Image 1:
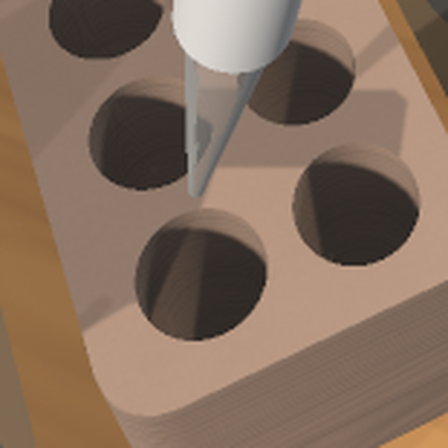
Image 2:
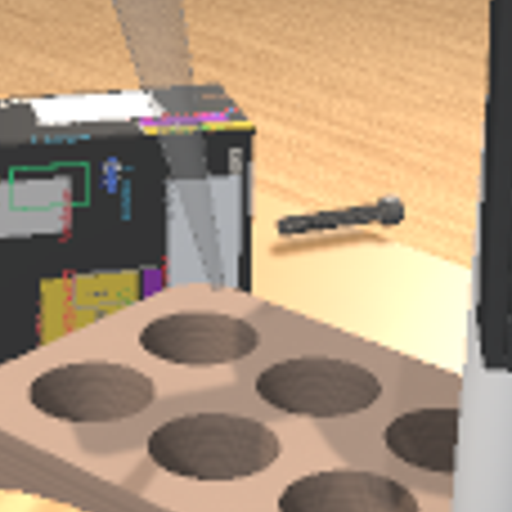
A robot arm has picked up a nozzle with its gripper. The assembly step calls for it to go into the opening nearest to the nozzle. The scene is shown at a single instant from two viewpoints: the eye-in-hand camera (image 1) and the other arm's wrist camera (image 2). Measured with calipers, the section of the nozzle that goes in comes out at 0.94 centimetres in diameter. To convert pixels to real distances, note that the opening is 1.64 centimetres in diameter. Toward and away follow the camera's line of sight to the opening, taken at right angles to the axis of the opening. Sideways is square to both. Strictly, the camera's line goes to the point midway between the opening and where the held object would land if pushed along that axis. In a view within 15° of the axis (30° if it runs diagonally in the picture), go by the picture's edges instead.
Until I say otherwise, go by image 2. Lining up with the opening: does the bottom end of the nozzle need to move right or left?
Left
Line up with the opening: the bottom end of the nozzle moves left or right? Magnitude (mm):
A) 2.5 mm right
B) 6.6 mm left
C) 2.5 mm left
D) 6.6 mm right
C
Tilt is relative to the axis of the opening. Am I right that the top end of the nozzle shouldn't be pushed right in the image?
No
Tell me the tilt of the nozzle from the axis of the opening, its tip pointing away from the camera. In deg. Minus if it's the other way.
0
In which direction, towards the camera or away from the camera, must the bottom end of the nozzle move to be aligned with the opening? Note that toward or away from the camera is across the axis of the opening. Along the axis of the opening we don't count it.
Away
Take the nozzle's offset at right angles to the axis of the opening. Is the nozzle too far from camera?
No
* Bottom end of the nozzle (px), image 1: (196, 189)
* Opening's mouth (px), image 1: (201, 272)
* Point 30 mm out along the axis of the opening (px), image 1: (166, 162)
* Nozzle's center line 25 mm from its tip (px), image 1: (213, 110)
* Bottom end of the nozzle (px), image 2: (218, 288)
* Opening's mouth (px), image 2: (199, 337)
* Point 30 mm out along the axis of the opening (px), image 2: (201, 132)
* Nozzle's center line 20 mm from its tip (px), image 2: (184, 150)
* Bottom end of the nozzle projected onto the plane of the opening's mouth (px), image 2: (217, 356)
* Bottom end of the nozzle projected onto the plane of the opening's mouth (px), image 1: (206, 225)
